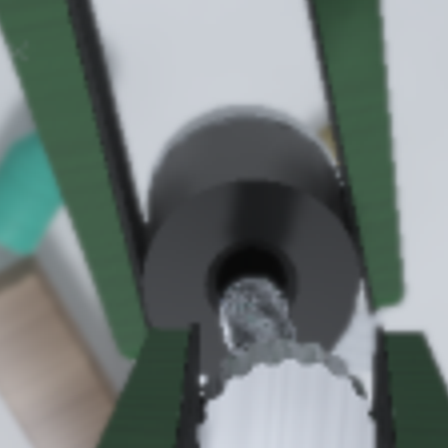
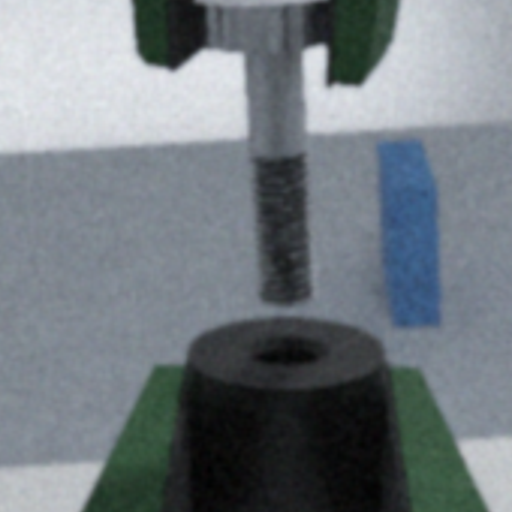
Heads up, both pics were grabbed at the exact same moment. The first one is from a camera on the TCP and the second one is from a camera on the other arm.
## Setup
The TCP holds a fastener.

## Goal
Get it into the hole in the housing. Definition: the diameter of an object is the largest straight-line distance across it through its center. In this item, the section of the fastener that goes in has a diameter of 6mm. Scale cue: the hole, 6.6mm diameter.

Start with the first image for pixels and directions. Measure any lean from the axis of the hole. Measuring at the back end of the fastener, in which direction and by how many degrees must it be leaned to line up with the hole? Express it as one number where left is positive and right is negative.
+3°
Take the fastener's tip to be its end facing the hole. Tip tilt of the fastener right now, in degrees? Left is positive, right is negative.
+3°
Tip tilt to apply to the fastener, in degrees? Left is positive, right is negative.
-3°
